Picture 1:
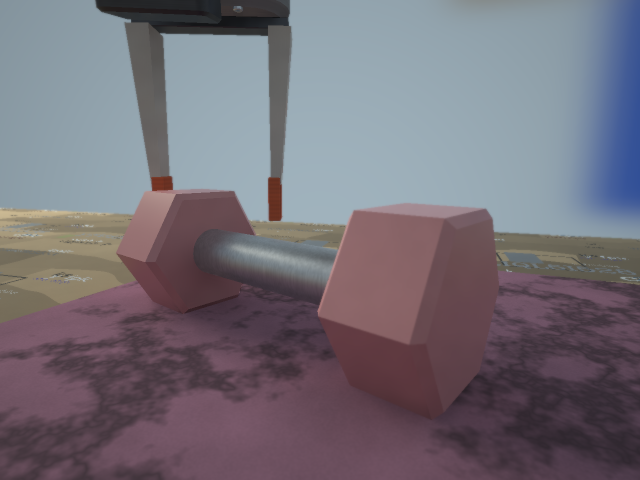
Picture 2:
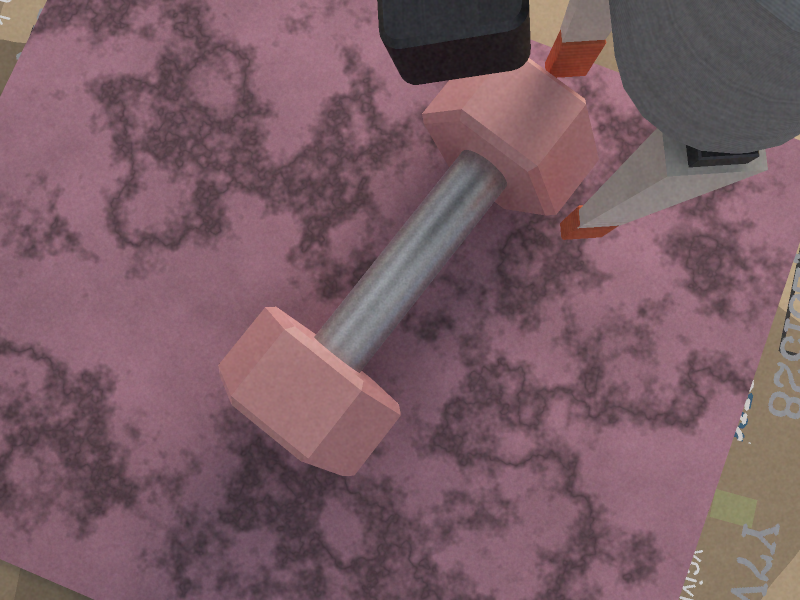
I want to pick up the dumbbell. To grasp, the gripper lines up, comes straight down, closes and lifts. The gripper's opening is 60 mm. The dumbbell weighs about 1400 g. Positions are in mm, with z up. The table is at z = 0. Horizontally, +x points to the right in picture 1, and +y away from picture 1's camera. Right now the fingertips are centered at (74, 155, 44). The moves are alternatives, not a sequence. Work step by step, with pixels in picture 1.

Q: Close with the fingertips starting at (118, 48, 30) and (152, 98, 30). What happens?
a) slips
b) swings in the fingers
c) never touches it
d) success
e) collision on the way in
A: Open fingertips: (271, 298) and (353, 265)
Their height above the table: 30 mm
Way in: clear.
The fingers overlap it by 13 mm from their tips.
Width at the pads: 24 mm
Once gripped, the pads press on it about 5° from head-on.
Weight: about 1400 g
Center of mass: (279, 266), 24 mm horizontally from the middle of where it's gripped
That's more twist than the pads can resist.
Answer: b

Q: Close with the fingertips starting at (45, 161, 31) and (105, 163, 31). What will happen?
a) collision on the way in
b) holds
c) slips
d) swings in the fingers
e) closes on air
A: Open fingertips: (178, 236) and (273, 236)
Their height above the table: 31 mm
Way in: clear.
The fingers overlap it by 30 mm from their tips.
They meet a corner or a slope.
That's too steep for friction to hold.
Answer: c
